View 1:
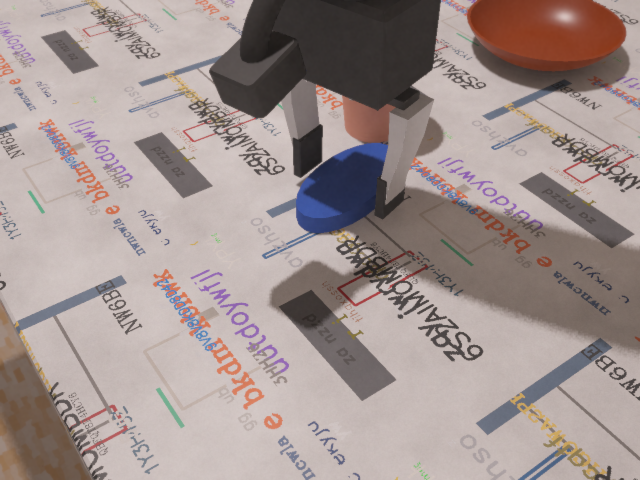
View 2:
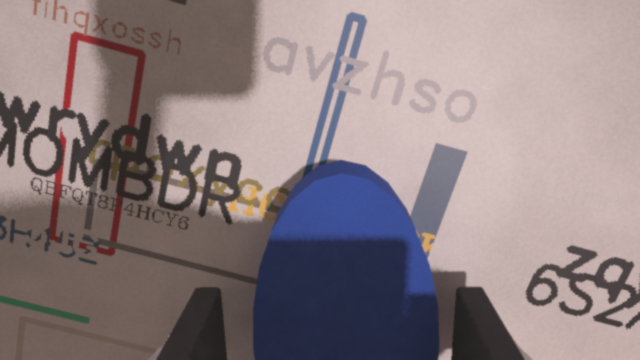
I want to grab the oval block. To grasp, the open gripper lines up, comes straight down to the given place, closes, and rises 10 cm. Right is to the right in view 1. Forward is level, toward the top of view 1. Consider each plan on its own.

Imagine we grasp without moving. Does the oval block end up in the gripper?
Yes

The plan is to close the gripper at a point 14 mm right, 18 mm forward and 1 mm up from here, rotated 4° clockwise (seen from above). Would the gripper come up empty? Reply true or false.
false

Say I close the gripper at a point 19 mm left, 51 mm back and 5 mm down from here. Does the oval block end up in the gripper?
No

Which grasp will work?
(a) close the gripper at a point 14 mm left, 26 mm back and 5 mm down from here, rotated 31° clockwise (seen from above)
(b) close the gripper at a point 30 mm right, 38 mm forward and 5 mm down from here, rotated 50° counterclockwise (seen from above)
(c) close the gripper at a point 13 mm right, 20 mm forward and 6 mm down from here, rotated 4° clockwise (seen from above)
(c)

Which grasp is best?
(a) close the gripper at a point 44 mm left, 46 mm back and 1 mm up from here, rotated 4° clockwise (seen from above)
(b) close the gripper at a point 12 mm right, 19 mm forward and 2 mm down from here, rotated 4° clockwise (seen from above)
(b)

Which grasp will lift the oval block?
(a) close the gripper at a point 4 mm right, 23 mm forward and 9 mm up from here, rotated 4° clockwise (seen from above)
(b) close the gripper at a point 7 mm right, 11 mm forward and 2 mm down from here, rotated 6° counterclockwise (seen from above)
(b)

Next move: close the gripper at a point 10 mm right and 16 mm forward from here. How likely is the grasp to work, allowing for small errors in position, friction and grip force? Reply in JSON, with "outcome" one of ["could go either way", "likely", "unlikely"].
{"outcome": "likely"}

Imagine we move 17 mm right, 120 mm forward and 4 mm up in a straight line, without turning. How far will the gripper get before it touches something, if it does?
About 18 mm

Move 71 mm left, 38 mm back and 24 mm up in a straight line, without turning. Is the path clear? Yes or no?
Yes
